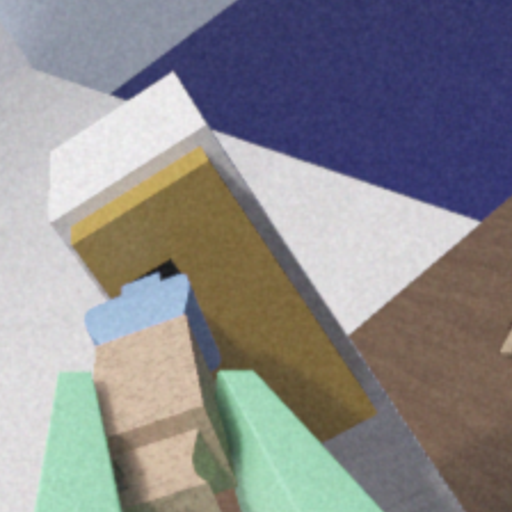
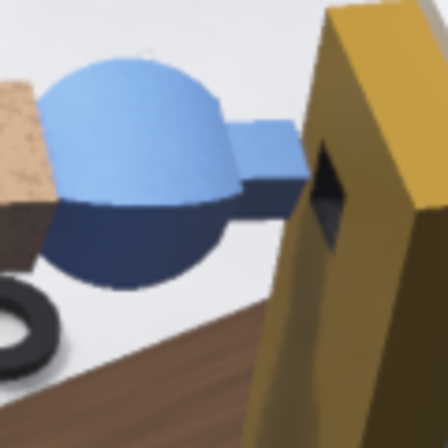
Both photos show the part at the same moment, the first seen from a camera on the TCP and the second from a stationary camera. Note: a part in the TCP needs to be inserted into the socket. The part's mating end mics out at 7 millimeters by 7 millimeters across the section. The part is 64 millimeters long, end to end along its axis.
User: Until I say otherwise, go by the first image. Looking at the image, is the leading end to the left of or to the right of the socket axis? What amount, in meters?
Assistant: Left, 0.0032 m

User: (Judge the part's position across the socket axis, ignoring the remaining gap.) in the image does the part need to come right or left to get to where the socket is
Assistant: right

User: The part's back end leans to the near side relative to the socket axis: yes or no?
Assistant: Yes

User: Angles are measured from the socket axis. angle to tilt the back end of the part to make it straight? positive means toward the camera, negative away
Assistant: -5°

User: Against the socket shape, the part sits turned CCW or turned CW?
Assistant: CW

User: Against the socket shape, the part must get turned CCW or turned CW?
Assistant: CCW

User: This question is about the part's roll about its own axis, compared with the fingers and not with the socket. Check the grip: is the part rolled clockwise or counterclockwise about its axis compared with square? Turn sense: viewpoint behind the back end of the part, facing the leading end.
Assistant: Counterclockwise

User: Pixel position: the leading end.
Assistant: [147, 296]

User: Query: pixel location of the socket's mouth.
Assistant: [163, 287]

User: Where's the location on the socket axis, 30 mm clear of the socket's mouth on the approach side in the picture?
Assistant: [187, 375]

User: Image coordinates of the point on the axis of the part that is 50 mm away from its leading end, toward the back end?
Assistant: [163, 451]

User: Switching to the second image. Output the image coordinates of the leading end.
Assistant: [293, 170]

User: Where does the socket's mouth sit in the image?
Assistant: [327, 197]

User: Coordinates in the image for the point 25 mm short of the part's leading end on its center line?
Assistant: [44, 177]

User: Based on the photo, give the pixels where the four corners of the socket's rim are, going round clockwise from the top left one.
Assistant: [321, 139], [345, 194], [332, 255], [309, 200]

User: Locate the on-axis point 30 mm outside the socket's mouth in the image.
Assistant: [25, 231]

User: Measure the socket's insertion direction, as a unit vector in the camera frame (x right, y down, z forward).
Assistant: [0.99, -0.12, 0.10]

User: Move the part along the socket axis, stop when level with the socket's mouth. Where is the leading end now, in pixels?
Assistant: [321, 166]

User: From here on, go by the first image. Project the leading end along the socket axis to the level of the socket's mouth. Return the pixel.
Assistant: [145, 289]

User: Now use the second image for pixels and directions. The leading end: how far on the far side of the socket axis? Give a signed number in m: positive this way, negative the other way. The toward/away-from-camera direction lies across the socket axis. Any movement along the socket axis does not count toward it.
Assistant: 0.0010

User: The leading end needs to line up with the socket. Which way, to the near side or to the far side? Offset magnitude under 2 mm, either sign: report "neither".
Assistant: neither

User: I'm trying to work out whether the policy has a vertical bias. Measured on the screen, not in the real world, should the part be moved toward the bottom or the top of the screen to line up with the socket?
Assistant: Bottom

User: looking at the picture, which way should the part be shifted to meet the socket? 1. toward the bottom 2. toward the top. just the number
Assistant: 1
